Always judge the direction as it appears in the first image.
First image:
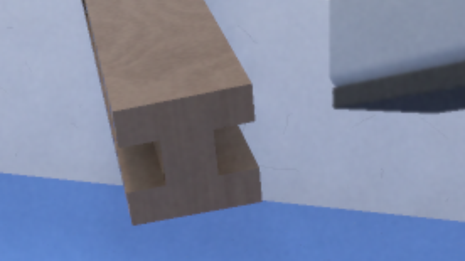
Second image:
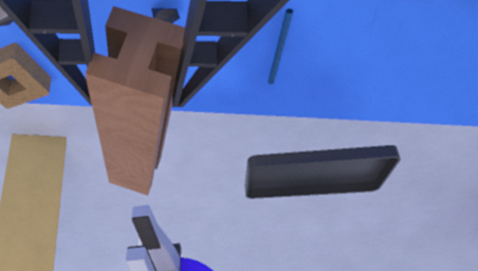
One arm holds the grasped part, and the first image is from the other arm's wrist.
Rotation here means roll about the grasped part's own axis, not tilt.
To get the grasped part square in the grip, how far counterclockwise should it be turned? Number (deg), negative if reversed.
-18
